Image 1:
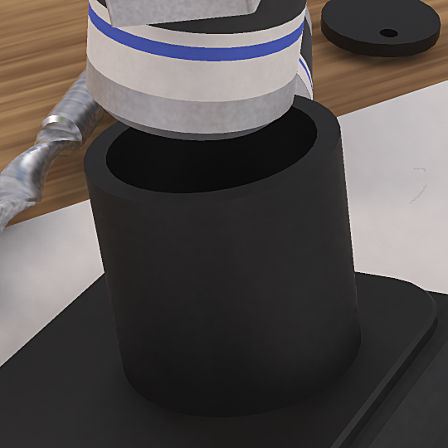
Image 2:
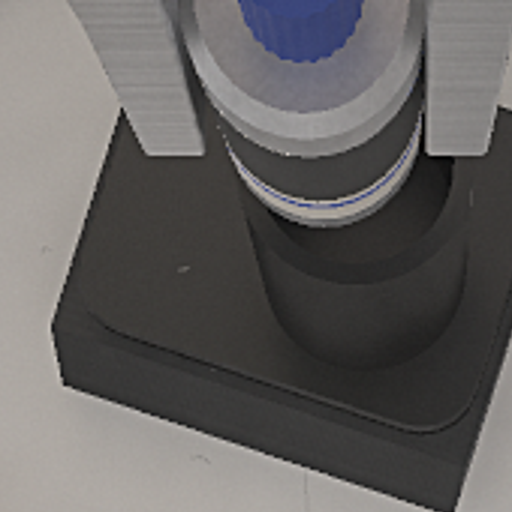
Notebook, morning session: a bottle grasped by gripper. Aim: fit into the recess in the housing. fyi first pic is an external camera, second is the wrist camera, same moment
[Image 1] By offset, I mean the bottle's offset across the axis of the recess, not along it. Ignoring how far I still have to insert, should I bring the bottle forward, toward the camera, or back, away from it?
I should bring it back.

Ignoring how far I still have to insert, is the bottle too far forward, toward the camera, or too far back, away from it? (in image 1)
It's too far forward.

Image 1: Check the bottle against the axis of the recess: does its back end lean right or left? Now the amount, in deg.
12 deg right

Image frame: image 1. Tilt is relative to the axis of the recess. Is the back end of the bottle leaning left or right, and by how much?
Right, 12°

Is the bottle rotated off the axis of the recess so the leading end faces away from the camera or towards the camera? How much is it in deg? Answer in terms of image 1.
3 deg away

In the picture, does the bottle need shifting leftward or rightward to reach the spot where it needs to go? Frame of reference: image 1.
It needs shifting rightward.

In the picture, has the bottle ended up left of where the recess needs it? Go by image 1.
Yes
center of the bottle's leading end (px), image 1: (188, 99)
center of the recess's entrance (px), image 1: (210, 143)
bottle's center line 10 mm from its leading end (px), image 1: (194, 29)
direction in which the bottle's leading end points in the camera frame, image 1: [-0.07, 0.84, 0.54]
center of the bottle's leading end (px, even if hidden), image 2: (323, 123)
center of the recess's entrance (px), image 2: (355, 163)
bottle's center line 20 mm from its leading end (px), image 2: (314, 70)
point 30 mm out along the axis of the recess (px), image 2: (343, 32)
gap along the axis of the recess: 8 mm
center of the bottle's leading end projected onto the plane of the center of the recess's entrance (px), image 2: (328, 156)
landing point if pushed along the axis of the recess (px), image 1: (197, 156)

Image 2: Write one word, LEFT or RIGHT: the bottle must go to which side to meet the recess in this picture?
RIGHT

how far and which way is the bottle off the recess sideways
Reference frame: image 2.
4 mm left
